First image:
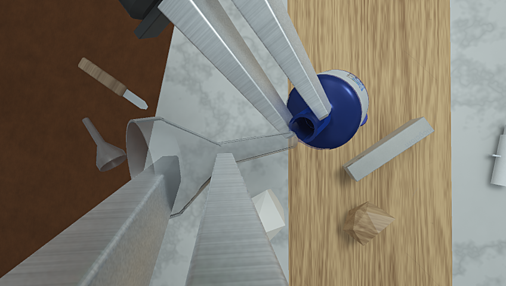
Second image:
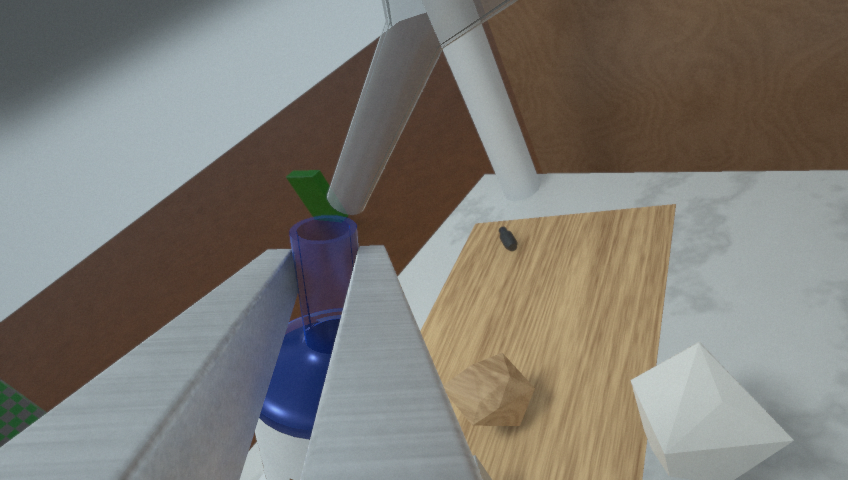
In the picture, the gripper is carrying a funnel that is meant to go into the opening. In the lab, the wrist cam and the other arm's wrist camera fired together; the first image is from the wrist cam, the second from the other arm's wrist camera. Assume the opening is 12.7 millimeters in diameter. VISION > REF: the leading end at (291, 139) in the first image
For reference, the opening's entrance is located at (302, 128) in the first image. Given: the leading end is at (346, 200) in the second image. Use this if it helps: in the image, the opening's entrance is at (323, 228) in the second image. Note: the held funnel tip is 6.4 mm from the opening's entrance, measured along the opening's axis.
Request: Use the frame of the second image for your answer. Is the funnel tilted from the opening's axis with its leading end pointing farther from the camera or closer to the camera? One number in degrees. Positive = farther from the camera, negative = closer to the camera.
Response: 22
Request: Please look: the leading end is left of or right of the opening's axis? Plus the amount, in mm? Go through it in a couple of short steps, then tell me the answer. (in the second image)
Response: Leading end at (346, 200), opening at (323, 228)
Gap along the axis ≈ 6.4 mm
Pushed straight in, it lands at (348, 225)
Its miss has a component of 25.3 px right
Scale that way ≈ 4.18 px/mm
Offset = 25.3 / 4.18 = 6.1 mm
Answer: right, 6.1 mm
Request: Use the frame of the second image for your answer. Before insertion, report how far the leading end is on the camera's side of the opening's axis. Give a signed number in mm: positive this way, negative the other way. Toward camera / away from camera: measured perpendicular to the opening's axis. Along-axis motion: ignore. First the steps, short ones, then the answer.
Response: The second image: leading end at (346, 200), opening at (323, 228)
The first image: leading end at (291, 139), opening at (302, 128)
Let g be the gap along the axis, d the offset away from the second image's camera, and s the offset to the right in the second image
s ≈ 6.0 mm
In the second image it looks 6.1 mm out along the axis: 0.91 g + 0.42 d - 0.01 s = 6.1
In the first image it looks 0.8 mm across the axis (down is positive): 1.0 d - 0.01 s = 0.8
Solving: g = 6.4 mm, d = 0.9 mm
Answer: -0.9
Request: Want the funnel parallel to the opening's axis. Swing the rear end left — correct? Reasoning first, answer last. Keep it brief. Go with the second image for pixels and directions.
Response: Leading end at (346, 200)
30 mm back along its center line: (390, 94)
If it were straight, that would be at (334, 69)
The difference has a component of 49.7 px right
At about 4.87 px/mm, that's 49.7 / 4.87 = 10.2 mm
Its rear end leans asin(10.2 / 30) = 20° that way, so its leading end points left
Answer: yes
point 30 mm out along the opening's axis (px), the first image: (283, 144)
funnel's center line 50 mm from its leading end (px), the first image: (206, 158)
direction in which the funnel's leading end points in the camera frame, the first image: [0.82, -0.17, 0.55]
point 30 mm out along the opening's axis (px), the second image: (309, 102)
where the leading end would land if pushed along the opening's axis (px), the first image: (295, 136)
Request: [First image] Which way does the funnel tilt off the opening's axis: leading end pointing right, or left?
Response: right
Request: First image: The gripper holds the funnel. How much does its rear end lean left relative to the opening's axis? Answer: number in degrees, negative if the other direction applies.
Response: 29
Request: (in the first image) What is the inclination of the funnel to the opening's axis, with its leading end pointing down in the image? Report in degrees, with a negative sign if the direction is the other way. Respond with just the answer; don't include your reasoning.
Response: 1
